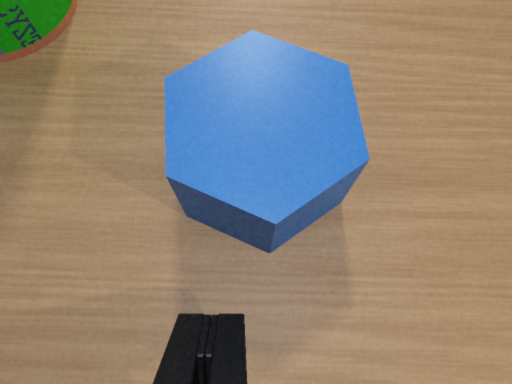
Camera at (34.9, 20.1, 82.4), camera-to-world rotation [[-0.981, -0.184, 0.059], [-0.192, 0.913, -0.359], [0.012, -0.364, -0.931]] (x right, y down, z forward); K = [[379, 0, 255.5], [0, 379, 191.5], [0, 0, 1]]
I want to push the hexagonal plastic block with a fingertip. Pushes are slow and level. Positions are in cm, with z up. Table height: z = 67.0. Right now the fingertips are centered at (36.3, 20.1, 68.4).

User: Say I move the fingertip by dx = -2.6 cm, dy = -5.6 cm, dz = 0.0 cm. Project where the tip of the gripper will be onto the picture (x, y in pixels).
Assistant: (307, 199)

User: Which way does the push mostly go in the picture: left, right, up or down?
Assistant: up

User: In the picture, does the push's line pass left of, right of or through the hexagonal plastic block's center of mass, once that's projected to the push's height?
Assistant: Right of it

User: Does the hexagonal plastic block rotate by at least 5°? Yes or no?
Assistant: Yes
